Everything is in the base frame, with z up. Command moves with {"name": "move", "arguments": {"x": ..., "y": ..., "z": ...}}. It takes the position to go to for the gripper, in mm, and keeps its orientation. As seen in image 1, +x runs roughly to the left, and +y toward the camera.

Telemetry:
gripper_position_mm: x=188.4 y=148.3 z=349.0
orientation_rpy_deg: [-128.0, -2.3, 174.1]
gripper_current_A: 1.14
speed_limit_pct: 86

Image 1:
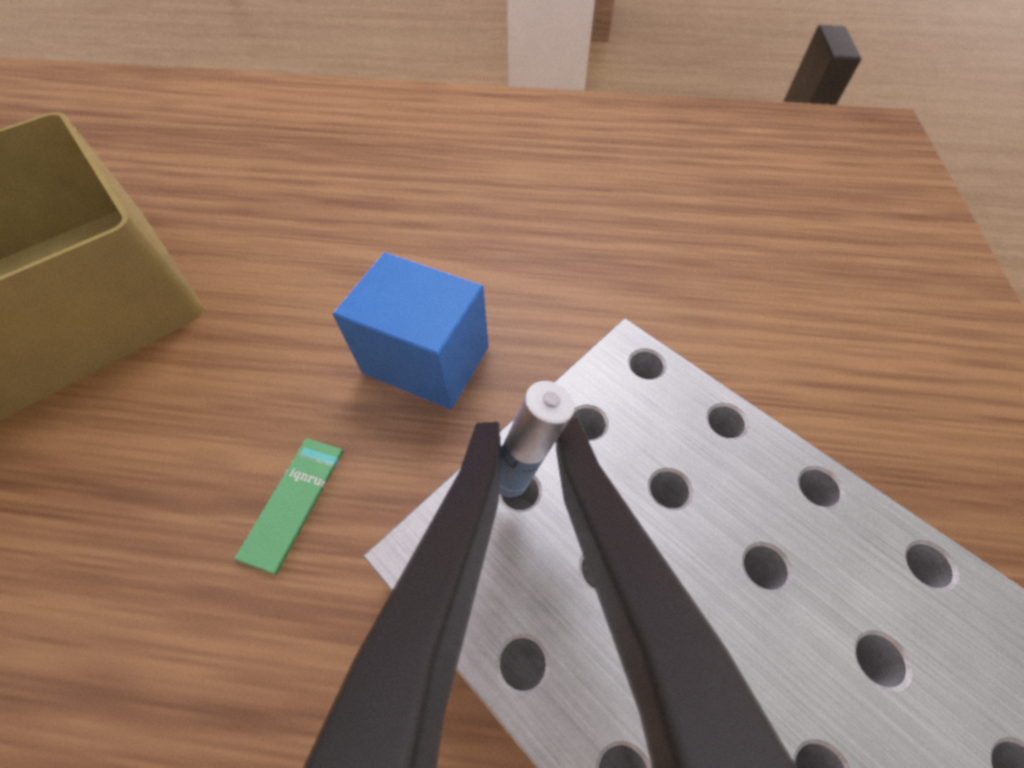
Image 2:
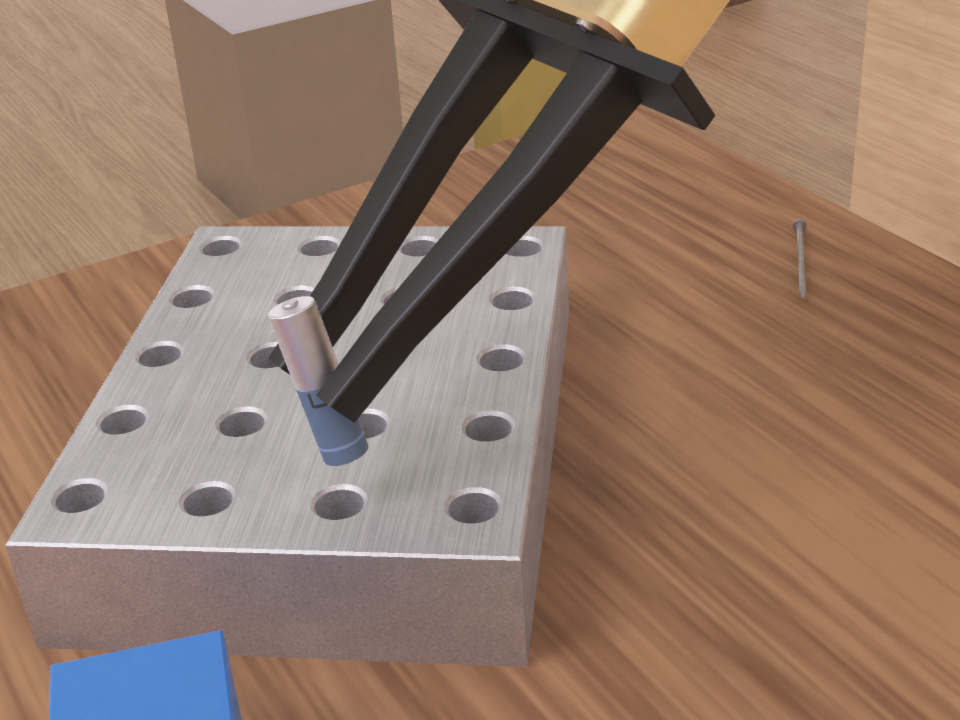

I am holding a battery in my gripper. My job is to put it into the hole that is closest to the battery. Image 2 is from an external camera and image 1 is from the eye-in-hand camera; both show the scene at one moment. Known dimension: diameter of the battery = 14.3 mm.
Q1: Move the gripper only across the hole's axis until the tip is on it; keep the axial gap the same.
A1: {"name": "move", "arguments": {"x": 183.9, "y": 146.2, "z": 349.0}}
